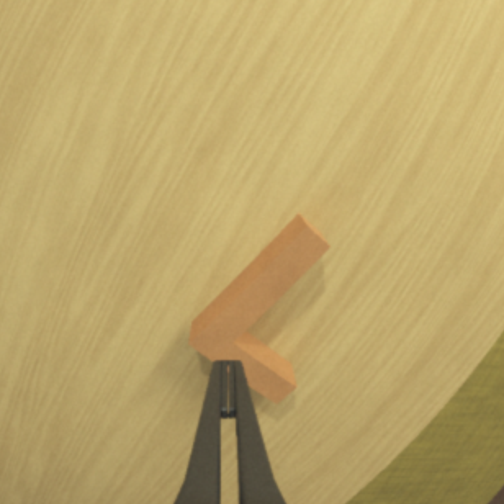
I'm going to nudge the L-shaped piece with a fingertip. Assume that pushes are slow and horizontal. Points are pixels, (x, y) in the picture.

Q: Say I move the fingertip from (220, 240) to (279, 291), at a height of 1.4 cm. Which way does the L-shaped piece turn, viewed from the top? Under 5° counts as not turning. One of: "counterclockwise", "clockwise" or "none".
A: clockwise
